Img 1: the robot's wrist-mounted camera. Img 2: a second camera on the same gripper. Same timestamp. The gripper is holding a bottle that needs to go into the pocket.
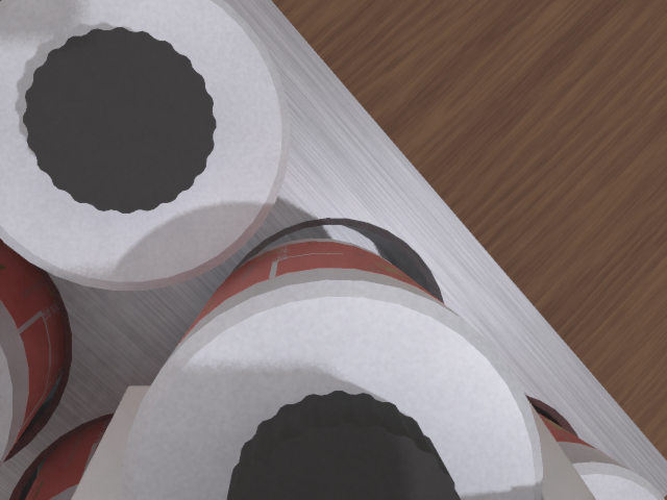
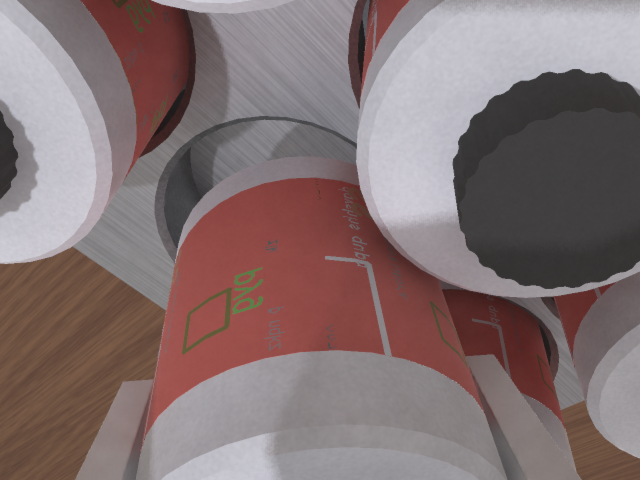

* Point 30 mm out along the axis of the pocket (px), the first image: (363, 370)
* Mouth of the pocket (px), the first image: (333, 340)
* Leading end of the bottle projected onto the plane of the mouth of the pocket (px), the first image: (307, 345)
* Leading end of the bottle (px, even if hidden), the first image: (316, 355)
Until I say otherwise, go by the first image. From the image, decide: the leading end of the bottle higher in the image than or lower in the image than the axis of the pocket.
Lower
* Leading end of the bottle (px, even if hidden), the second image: (301, 258)
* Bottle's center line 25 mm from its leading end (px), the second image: (307, 329)
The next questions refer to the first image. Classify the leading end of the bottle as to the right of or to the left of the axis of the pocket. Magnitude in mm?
7.4 mm left
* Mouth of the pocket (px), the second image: (279, 231)
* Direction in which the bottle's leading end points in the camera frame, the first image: [-0.07, -0.10, 0.99]
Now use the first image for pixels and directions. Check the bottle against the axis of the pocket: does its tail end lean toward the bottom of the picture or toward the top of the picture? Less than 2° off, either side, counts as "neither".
neither
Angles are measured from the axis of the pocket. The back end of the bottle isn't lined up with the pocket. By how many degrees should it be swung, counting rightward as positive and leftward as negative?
+10°
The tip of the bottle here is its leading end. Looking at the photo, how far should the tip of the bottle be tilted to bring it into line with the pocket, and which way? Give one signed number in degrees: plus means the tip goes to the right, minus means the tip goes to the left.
-10°
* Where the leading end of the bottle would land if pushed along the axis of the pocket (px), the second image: (306, 229)
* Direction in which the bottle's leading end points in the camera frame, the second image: [-0.07, -0.61, 0.79]
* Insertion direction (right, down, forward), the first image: [-0.23, -0.09, 0.97]
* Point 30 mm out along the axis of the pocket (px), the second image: (261, 310)
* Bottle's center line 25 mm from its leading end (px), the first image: (321, 386)
